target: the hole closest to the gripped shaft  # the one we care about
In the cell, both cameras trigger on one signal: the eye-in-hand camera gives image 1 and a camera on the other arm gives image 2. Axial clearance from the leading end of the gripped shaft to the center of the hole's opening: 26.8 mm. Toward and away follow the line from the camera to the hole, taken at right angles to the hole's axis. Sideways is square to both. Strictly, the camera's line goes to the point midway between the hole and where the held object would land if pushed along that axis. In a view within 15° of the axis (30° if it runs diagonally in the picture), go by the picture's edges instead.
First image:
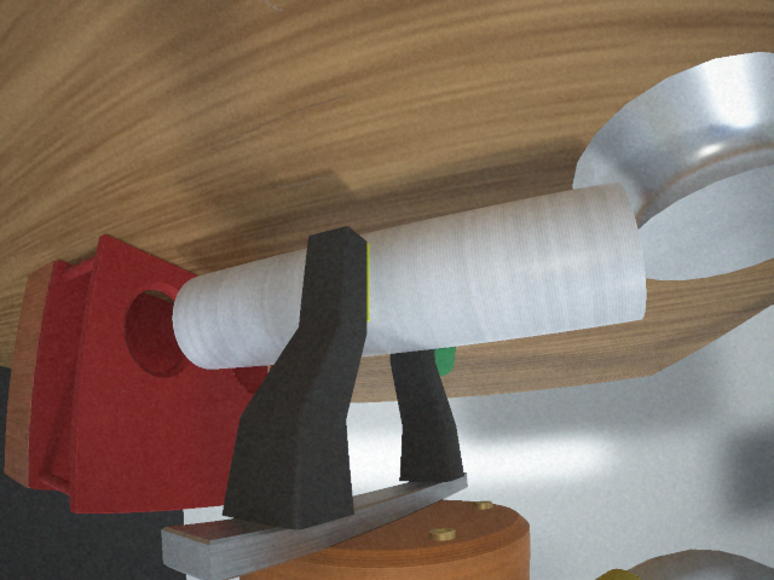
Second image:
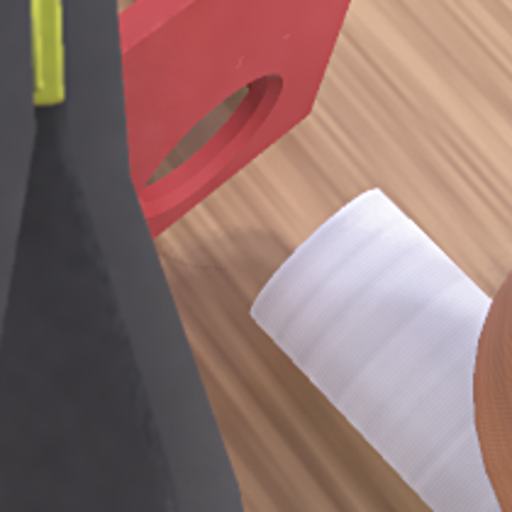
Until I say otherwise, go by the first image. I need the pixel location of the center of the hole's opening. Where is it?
(163, 329)
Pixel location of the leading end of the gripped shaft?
(208, 322)
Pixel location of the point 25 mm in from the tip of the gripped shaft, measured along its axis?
(263, 312)
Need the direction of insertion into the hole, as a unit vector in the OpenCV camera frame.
[-0.91, 0.16, 0.40]
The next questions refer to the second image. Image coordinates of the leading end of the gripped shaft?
(316, 253)
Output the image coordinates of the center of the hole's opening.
(210, 146)
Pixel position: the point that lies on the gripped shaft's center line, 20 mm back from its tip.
(399, 338)
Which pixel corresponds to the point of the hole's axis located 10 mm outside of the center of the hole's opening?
(249, 185)
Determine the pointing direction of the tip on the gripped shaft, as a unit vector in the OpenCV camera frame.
[-0.64, -0.65, 0.41]
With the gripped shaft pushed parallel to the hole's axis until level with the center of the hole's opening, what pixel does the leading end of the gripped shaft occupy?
(211, 146)
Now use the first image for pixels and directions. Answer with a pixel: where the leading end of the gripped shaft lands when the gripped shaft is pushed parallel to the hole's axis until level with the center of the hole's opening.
(162, 330)
